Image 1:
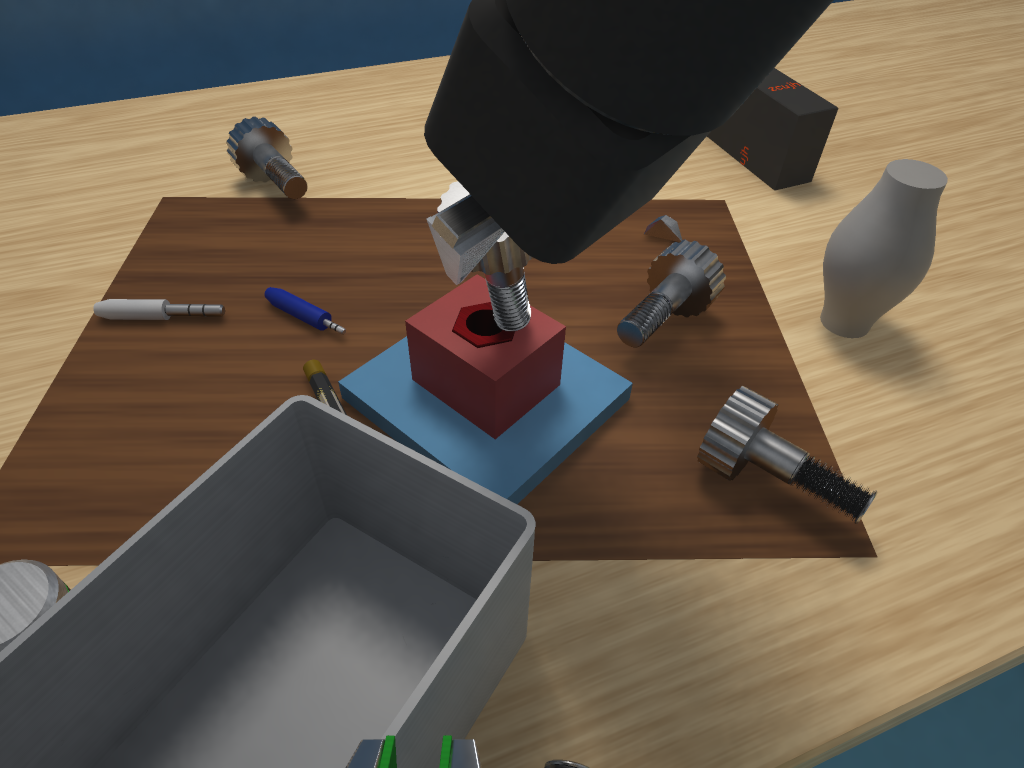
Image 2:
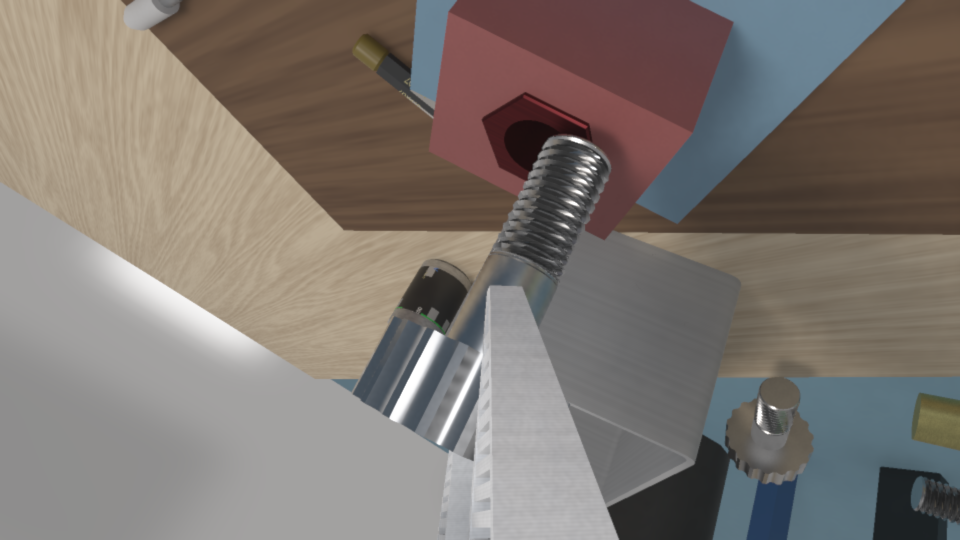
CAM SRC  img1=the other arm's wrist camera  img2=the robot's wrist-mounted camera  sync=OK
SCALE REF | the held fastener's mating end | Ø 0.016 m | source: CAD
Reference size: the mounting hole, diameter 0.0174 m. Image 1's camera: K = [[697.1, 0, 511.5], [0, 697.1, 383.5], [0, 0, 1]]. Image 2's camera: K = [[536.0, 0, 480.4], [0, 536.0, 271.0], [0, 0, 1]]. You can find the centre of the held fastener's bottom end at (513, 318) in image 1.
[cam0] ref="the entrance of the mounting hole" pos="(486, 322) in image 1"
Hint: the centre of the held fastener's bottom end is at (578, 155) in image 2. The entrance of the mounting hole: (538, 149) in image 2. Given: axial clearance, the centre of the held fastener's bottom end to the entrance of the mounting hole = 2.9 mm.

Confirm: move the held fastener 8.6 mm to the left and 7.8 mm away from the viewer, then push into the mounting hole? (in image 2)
No. Tilt the held fastener's tail end 13.1° toward the viewer, pivoting on its tip. Then make that move, and slide it straight in.
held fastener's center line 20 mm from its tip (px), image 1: (507, 287)
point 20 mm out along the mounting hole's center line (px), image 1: (485, 285)
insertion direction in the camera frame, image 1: [-0.02, 0.69, 0.72]
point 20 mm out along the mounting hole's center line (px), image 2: (503, 213)
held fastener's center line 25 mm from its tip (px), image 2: (530, 255)
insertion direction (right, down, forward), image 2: [0.43, -0.79, 0.44]
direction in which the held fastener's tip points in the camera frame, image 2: [0.44, -0.87, 0.23]
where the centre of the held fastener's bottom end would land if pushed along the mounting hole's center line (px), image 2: (583, 146)
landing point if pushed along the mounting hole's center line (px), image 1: (512, 323)
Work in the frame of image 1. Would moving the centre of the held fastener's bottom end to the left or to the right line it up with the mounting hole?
left
